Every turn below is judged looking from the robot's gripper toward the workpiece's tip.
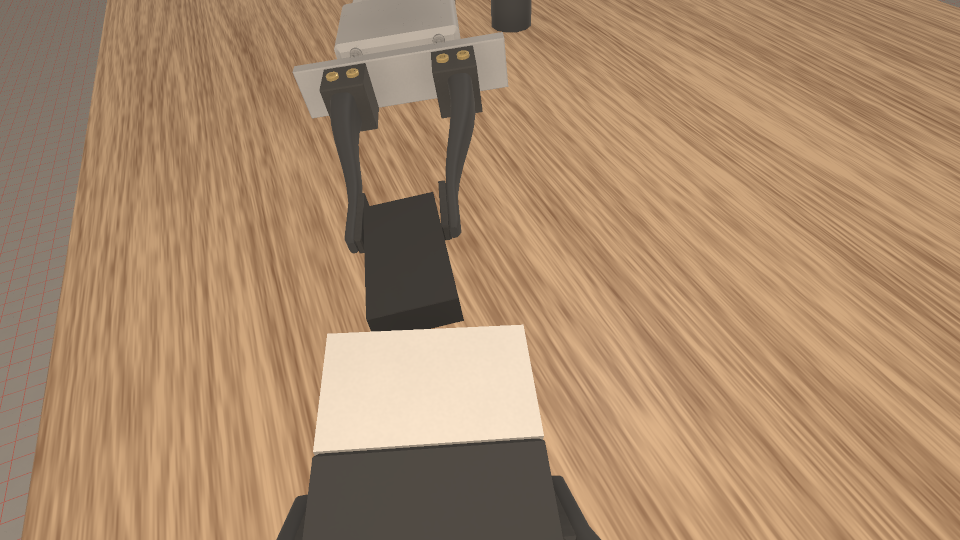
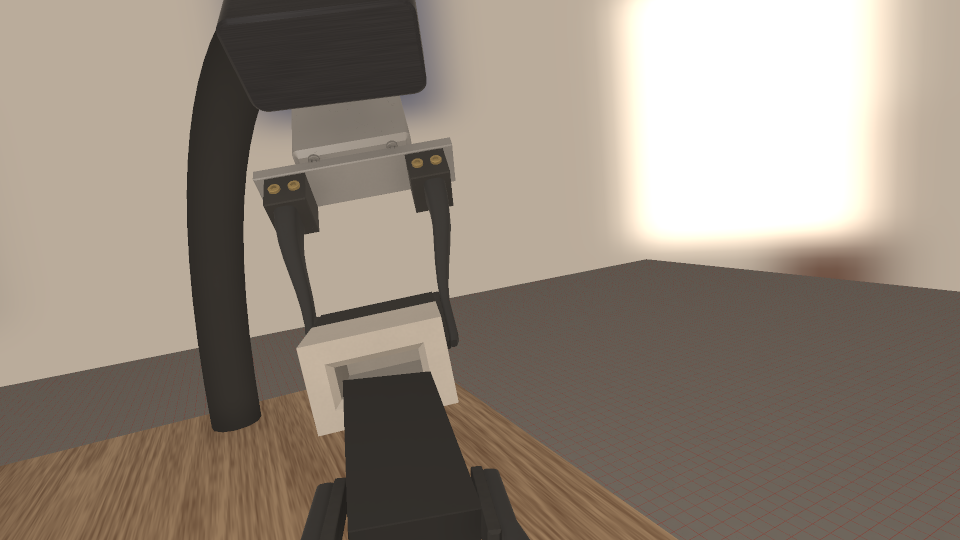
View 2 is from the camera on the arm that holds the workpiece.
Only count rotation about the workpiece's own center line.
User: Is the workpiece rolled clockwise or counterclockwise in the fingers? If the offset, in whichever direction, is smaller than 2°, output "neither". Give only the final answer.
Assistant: neither
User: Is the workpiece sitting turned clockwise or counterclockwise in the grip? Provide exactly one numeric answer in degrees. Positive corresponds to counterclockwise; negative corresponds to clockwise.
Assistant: -1
